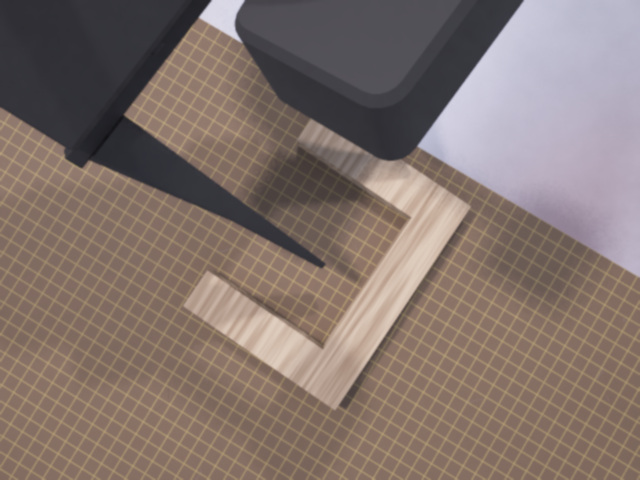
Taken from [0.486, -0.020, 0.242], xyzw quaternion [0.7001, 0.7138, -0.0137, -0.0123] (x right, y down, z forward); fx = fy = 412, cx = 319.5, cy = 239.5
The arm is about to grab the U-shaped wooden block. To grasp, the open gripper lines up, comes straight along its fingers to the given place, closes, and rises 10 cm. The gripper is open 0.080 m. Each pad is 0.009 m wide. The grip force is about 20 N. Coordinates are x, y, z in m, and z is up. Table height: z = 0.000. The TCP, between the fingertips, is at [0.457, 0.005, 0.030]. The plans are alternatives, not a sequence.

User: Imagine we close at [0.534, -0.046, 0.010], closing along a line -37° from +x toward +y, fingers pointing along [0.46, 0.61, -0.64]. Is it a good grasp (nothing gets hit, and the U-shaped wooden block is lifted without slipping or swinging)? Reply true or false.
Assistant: true

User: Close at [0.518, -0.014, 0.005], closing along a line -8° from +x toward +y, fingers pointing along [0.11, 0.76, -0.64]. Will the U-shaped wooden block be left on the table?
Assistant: Yes

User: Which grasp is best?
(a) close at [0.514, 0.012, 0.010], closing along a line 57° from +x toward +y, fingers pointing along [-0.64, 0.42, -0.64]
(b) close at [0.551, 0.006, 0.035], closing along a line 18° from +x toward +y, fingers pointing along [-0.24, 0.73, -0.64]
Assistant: (a)

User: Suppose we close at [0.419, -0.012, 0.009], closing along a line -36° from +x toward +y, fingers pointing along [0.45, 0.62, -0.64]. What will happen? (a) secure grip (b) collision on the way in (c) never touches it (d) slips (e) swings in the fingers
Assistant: a

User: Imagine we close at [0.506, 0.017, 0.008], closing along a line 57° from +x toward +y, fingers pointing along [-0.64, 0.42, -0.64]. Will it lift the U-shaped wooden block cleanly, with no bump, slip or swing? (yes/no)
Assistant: yes

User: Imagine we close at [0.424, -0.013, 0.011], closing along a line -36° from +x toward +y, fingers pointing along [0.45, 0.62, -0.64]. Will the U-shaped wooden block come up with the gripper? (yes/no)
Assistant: yes

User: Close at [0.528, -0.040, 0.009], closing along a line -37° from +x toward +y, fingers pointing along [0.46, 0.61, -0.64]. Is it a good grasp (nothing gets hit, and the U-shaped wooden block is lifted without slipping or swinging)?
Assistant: Yes
